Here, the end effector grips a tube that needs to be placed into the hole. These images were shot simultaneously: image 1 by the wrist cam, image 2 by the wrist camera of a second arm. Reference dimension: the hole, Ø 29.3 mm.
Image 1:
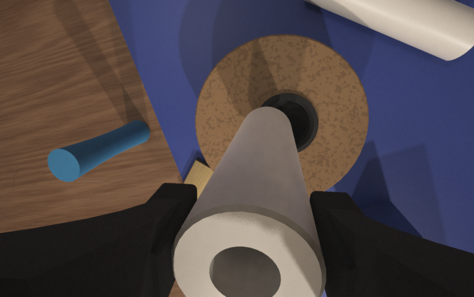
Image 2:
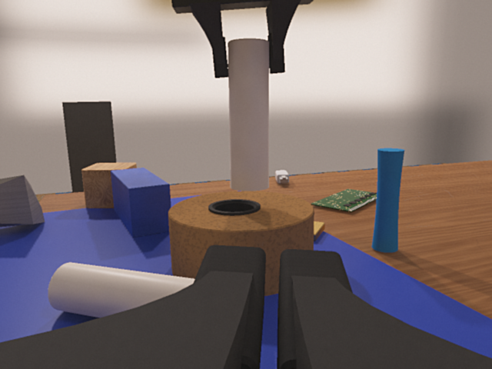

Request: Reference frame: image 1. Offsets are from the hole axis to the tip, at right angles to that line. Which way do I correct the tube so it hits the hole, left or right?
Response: right

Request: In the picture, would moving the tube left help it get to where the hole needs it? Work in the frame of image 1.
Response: No

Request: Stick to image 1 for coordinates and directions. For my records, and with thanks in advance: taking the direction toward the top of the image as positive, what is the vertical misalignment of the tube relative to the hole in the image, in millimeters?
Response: -1.1 mm

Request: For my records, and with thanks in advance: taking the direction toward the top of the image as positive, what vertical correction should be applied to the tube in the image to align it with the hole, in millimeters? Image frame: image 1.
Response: +1.1 mm
